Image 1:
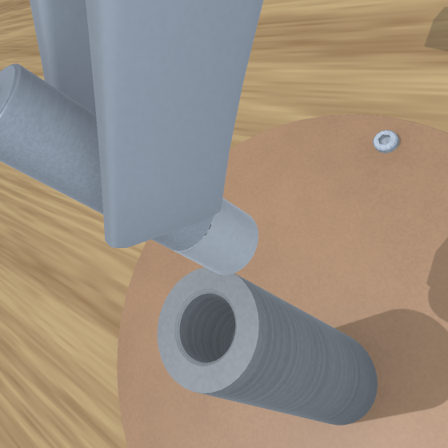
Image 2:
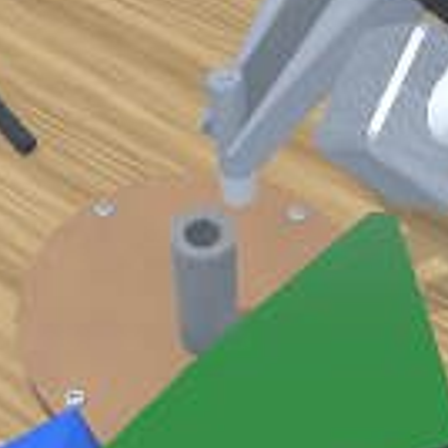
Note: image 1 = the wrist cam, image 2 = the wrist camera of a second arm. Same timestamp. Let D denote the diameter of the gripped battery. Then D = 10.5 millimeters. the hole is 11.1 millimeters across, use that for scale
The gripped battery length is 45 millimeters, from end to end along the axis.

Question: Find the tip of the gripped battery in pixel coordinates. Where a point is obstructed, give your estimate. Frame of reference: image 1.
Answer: (231, 243)

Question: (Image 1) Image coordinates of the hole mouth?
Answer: (204, 326)

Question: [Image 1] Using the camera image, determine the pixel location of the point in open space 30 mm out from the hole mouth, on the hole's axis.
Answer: (74, 275)

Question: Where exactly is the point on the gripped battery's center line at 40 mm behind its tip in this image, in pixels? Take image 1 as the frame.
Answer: (20, 119)

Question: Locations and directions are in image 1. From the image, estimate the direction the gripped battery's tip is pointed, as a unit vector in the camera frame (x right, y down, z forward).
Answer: [0.71, 0.47, 0.53]

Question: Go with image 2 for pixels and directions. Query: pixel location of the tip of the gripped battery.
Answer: (240, 195)

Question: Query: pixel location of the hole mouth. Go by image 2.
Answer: (202, 232)

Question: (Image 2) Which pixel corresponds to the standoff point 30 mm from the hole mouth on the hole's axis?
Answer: (198, 162)

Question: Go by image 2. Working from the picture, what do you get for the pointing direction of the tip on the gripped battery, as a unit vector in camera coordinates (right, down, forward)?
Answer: [0.11, 0.66, 0.74]

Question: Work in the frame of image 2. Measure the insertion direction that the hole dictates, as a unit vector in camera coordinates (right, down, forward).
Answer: [0.02, 0.61, 0.79]

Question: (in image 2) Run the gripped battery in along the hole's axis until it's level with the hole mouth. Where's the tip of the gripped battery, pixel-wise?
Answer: (240, 210)

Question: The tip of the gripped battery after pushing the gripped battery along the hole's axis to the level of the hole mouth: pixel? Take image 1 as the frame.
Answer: (253, 256)

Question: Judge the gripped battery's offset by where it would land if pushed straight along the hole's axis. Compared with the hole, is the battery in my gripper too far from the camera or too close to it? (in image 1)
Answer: It's too close to the camera.

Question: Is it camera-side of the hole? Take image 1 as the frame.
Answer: Yes.

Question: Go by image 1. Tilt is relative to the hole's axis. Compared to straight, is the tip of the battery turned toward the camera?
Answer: Yes

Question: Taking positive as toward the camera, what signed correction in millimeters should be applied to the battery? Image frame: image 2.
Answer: +8.1 mm

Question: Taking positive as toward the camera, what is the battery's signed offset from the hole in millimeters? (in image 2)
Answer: -8.1 mm
